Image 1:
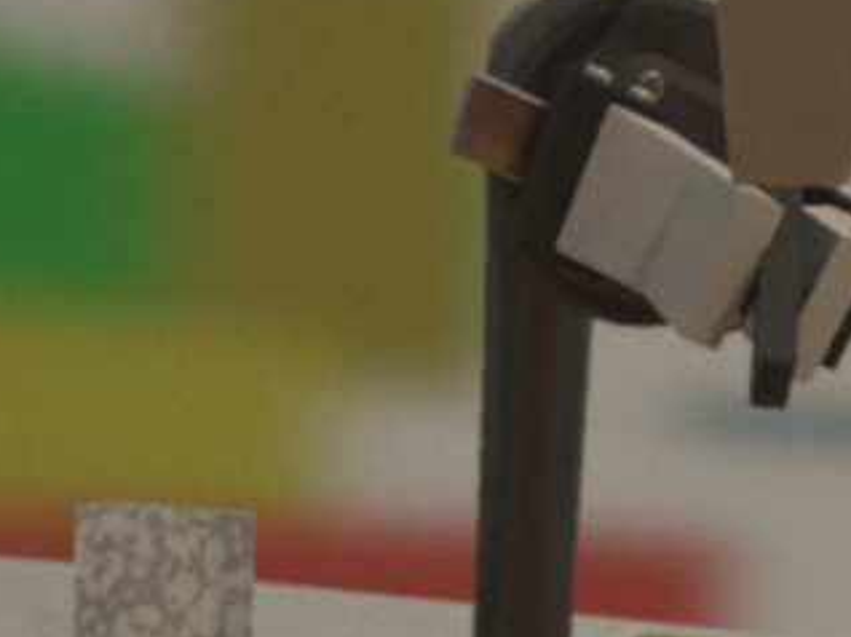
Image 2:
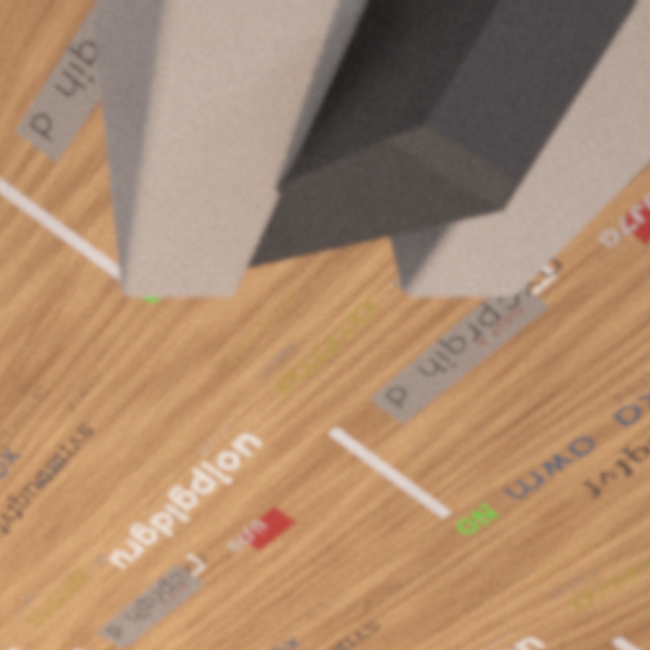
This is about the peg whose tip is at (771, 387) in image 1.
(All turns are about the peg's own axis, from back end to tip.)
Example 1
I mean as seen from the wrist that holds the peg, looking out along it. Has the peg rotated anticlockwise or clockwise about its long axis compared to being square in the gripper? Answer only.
clockwise
